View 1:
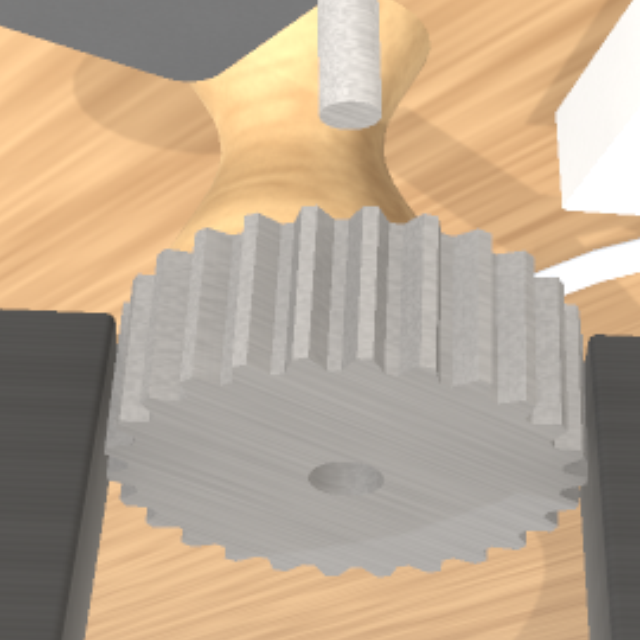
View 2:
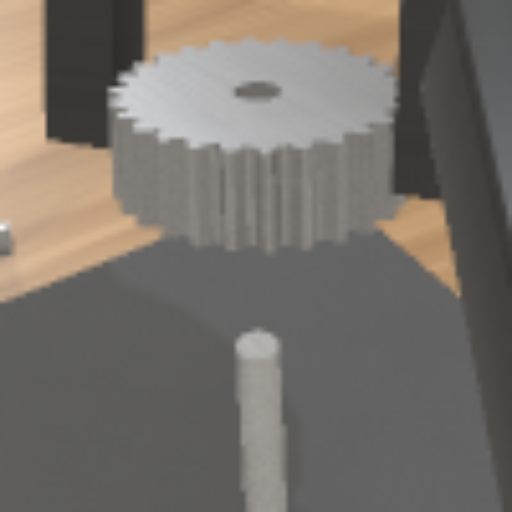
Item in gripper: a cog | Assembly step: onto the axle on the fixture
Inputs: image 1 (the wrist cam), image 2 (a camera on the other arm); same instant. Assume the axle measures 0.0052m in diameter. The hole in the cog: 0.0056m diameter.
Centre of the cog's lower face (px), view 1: (352, 336)
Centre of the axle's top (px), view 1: (350, 115)
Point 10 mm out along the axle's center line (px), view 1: (353, 226)
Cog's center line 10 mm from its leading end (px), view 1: (347, 453)
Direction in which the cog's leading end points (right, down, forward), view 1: [0.02, -0.83, 0.55]
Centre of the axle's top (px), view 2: (257, 345)
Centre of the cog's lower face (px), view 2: (260, 185)
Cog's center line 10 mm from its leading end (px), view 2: (257, 107)
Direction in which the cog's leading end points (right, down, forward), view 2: [0.07, 0.96, 0.28]
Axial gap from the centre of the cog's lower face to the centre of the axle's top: 20.9 mm
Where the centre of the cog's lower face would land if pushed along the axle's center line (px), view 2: (267, 323)
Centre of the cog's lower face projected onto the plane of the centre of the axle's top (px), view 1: (347, 92)
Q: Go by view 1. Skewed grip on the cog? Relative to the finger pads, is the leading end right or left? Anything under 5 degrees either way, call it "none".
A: none
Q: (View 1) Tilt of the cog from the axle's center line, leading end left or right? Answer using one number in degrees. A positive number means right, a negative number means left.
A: +3
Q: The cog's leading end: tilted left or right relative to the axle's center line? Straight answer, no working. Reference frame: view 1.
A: Right
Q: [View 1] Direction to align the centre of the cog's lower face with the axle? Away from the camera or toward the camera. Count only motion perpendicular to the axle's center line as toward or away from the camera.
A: Away
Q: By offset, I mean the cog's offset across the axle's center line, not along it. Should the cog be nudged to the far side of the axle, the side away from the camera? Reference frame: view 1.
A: Yes
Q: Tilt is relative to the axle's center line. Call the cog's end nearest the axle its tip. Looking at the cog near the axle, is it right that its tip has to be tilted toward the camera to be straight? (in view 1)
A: Yes
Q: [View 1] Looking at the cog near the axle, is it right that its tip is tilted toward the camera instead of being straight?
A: No
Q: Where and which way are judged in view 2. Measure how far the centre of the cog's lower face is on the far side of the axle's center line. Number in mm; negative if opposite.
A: +3.9
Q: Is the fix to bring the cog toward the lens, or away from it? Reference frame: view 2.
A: Toward the lens, 3.9 mm.
